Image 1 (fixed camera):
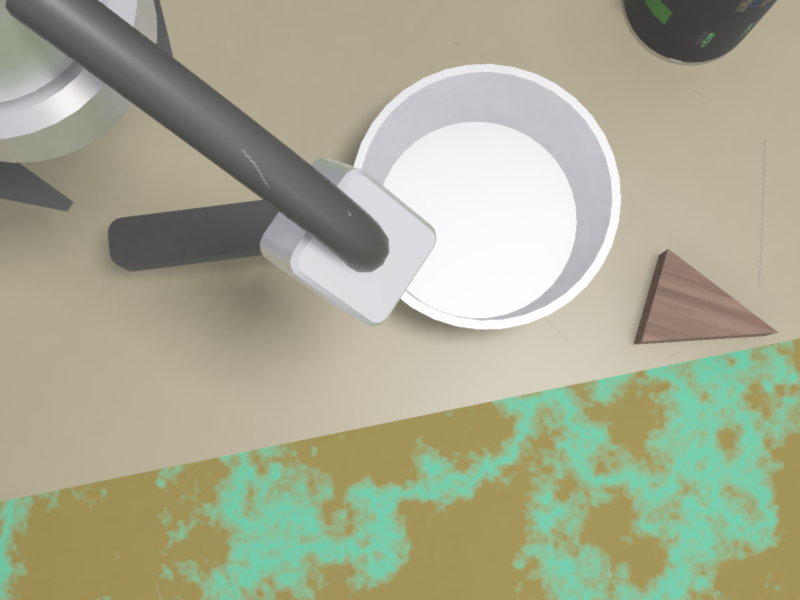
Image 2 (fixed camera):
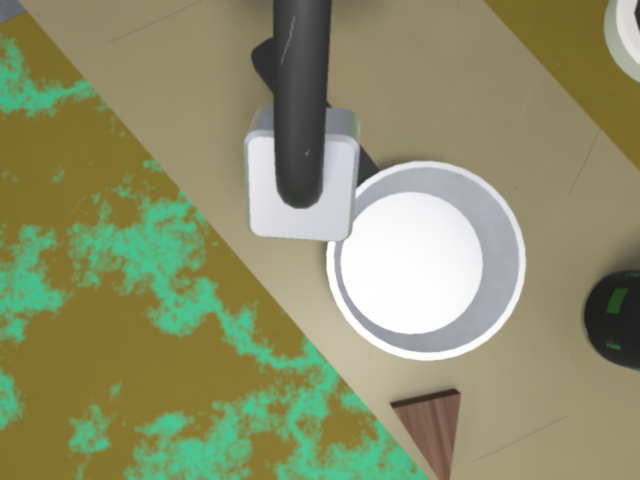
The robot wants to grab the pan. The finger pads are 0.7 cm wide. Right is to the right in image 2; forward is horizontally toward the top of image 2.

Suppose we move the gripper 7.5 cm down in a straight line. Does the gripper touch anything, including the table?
No
